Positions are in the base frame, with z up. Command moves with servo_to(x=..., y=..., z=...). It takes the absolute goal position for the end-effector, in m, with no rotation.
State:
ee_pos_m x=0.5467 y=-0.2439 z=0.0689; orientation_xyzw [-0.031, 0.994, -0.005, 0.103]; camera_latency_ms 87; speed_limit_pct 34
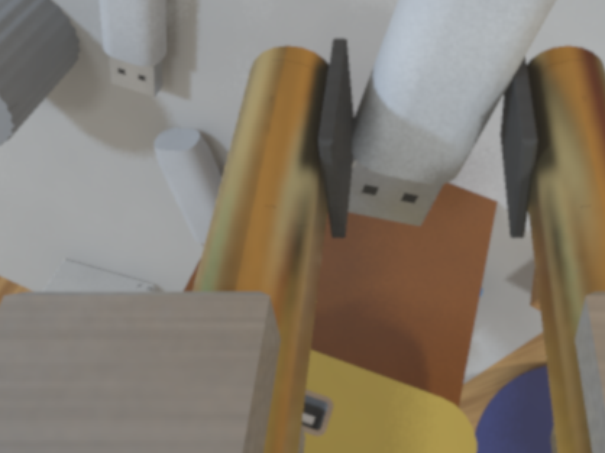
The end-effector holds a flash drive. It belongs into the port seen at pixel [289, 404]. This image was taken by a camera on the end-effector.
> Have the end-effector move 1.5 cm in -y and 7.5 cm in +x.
servo_to(x=0.6217, y=-0.2589, z=0.0689)
